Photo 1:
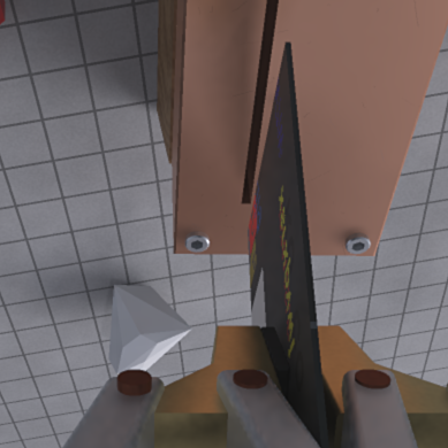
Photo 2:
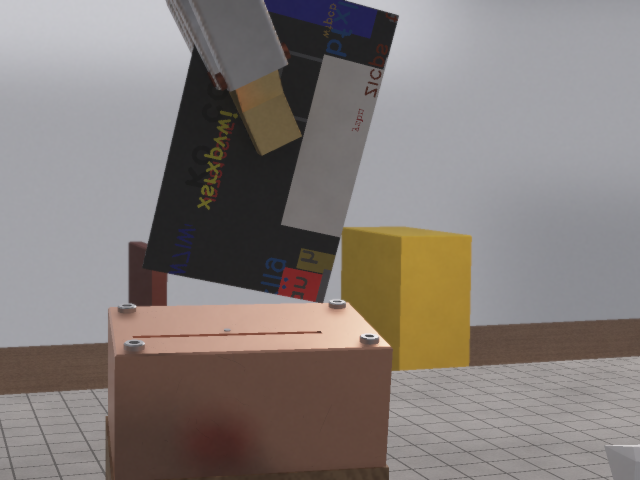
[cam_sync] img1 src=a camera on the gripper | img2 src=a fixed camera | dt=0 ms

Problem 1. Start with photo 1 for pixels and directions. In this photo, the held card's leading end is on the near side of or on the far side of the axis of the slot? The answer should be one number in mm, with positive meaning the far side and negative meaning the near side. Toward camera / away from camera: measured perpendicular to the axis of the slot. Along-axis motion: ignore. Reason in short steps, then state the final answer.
Photo 1: tip at [265, 150], slot at [259, 101]
Photo 2: tip at [234, 286], slot at [229, 334]
Let g be the gap along the axis, d the offset away from photo 1's camera, and s the offset to the right in photo 1
s ≈ -0.2 mm
In photo 1 it looks 9.3 mm out along the axis: 0.57 g + 0.82 d = 9.3
In photo 2 it looks 13.9 mm out along the axis: 0.96 g + 0.11 d + 0.27 s = 13.9
Solving: g = 14.4 mm, d = 1.3 mm
Answer: 1.3
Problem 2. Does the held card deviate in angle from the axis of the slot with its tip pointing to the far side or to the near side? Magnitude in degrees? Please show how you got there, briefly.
If it were straight, the held card would be seen about 39° from end-on
It's seen about 50° from end-on
Its rear end leans 50 - 39 = 11° to the far side, so its tip points to the near side
Answer: 11° to the near side
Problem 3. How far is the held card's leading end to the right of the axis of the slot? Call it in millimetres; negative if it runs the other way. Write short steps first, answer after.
Tip at [265, 150], slot at [259, 101]
Gap along the axis ≈ 14.5 mm
Pushed straight in, it lands at [259, 106]
Its miss has a component of 1.1 px left
Scale that way ≈ 5.02 px/mm
Offset = 1.1 / 5.02 = 0.2 mm
Answer: -0.2
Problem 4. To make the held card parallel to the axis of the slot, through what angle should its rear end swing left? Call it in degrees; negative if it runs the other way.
-4
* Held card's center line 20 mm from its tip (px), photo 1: [271, 238]
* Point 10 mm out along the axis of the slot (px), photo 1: [264, 131]
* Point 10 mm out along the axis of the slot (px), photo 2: [230, 301]
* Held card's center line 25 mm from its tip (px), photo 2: [255, 203]
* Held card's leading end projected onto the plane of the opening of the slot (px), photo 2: [233, 334]
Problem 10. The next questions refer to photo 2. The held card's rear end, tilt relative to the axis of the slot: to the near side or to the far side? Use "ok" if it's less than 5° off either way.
ok
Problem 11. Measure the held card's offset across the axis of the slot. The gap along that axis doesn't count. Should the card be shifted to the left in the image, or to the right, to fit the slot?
It should be shifted to the left.
